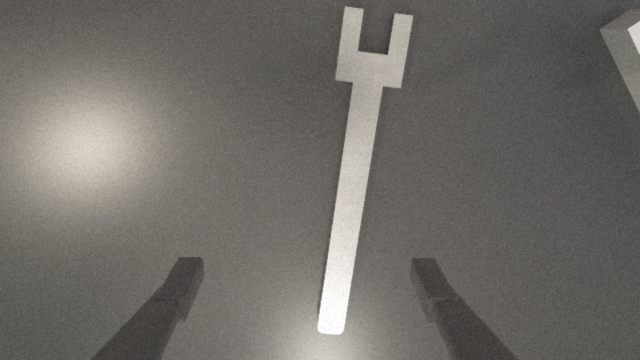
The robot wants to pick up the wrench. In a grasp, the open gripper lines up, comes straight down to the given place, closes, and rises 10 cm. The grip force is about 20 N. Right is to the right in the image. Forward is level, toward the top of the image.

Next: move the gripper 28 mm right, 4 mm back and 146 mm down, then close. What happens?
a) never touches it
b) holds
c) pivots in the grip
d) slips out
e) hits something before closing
a

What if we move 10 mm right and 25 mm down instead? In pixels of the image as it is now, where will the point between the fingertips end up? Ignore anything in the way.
(333, 237)

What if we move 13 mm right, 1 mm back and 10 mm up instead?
(349, 288)

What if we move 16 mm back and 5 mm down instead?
(308, 303)

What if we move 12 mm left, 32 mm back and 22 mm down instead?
(277, 315)

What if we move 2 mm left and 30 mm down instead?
(301, 231)

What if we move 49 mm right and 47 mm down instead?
(423, 214)

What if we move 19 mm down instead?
(307, 243)

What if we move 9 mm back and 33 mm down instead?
(308, 248)
